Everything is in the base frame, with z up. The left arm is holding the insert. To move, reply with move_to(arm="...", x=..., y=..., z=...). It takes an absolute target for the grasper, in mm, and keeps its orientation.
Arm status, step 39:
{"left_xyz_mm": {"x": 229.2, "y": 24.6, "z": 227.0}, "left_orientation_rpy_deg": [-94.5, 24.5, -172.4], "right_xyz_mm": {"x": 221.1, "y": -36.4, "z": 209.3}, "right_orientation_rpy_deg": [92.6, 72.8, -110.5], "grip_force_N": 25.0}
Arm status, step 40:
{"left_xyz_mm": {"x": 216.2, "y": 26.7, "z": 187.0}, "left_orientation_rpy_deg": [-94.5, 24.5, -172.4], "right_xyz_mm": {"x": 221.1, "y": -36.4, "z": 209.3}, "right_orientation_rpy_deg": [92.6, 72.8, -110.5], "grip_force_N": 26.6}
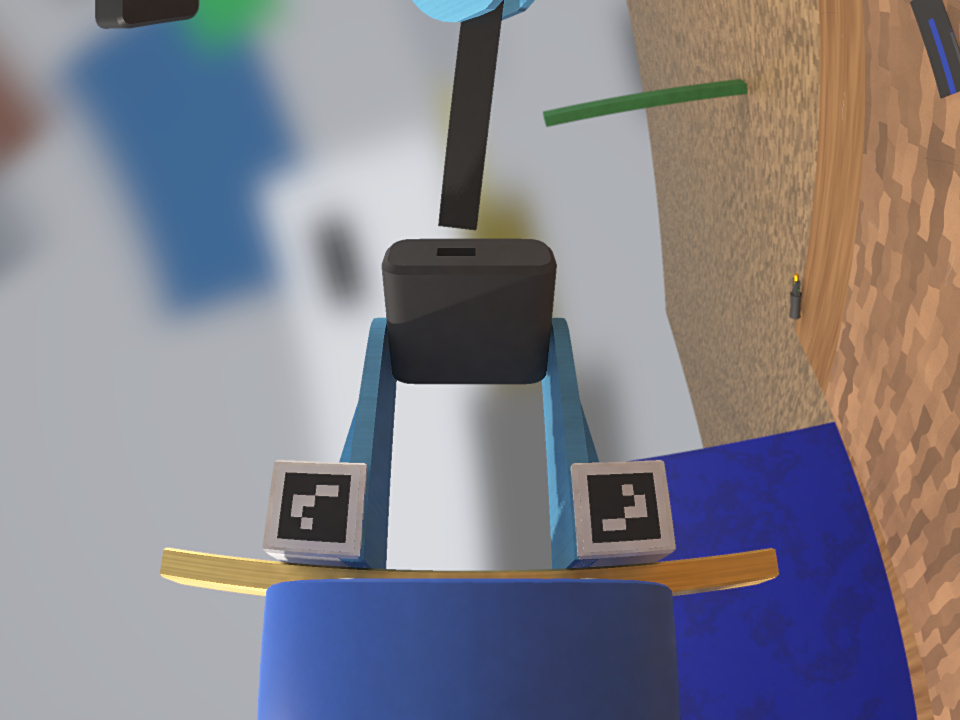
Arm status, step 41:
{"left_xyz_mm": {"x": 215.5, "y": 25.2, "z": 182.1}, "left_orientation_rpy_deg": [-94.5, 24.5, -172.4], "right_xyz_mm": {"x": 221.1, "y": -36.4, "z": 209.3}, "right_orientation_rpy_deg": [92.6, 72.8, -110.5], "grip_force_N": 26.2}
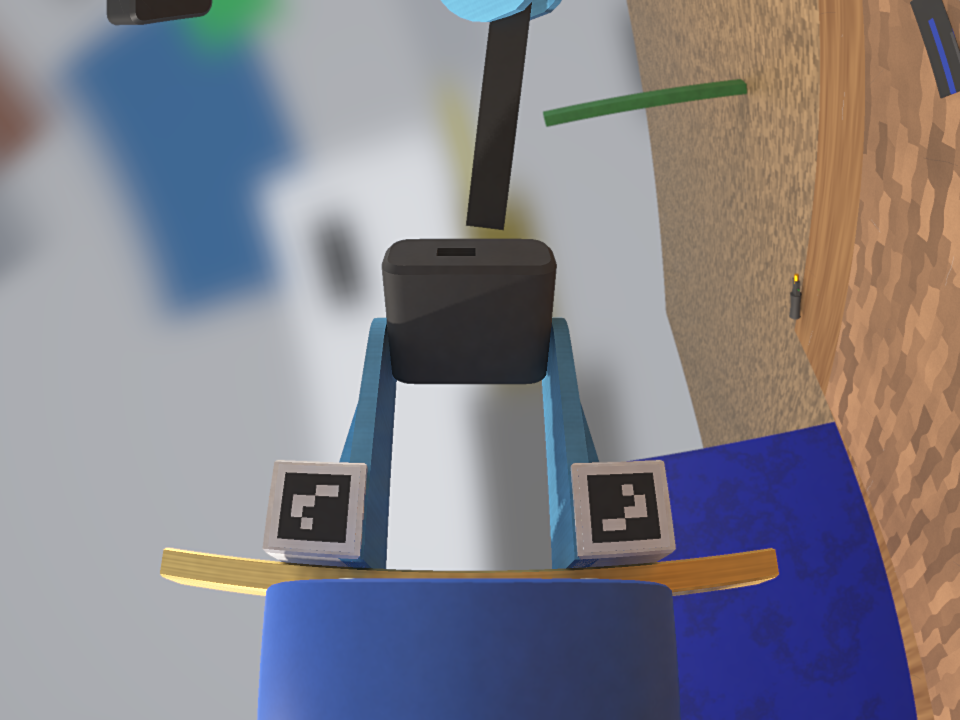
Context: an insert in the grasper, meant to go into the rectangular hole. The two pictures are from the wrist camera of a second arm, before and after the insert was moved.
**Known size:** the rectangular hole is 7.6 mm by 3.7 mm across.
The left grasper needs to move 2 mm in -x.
move_to(arm="left", x=213.5, y=25.2, z=182.1)
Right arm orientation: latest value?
[92.6, 72.8, -110.5]
